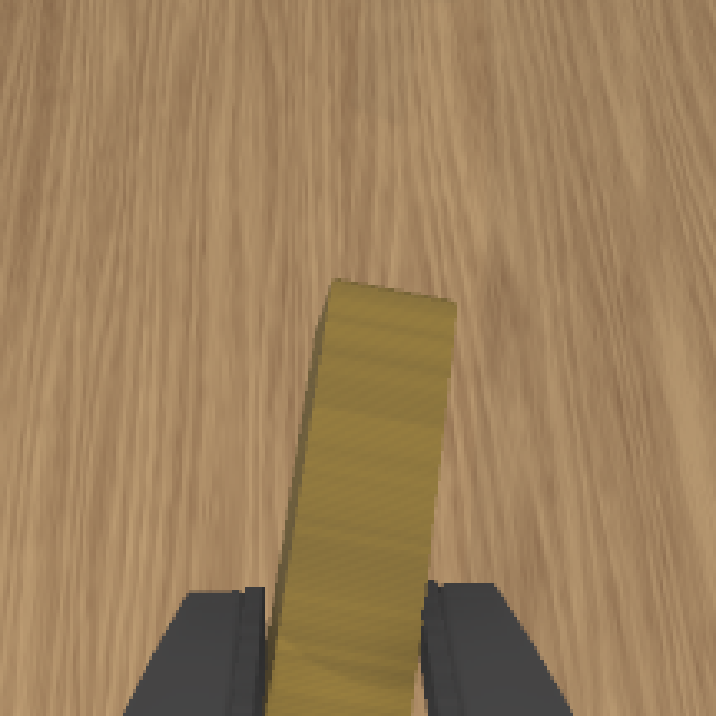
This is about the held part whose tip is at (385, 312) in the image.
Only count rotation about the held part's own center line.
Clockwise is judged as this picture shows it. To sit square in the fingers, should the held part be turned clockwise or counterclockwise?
counterclockwise
